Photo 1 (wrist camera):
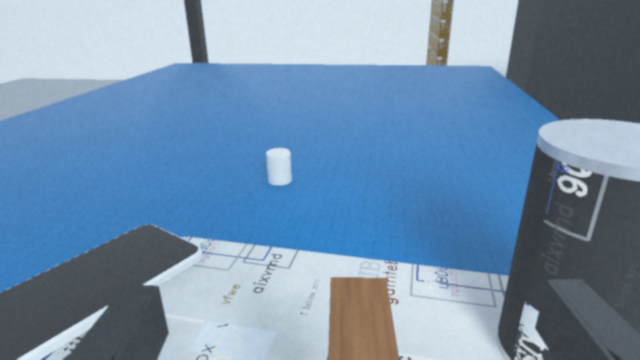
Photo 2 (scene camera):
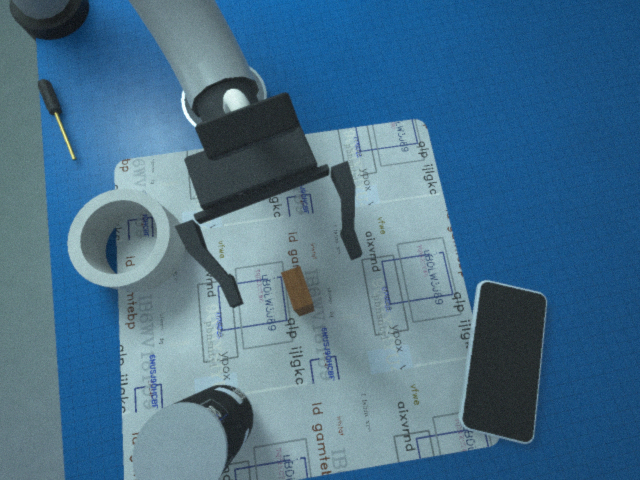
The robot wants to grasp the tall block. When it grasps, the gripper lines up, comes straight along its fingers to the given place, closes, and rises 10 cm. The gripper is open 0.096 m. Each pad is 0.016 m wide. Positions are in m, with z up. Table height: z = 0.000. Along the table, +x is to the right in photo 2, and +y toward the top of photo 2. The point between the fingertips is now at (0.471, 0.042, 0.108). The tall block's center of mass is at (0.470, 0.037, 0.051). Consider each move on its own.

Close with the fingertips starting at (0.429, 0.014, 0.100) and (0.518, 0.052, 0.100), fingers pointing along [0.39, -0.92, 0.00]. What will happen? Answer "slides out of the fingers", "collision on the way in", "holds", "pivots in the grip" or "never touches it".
holds

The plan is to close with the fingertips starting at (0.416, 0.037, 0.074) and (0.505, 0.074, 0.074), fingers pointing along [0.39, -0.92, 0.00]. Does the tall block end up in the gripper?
No

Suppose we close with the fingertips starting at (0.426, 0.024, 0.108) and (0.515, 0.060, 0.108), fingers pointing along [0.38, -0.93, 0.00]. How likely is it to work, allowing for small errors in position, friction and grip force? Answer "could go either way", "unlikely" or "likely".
could go either way

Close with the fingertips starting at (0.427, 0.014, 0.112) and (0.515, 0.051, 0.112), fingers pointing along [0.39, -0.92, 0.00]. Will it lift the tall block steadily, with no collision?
No.
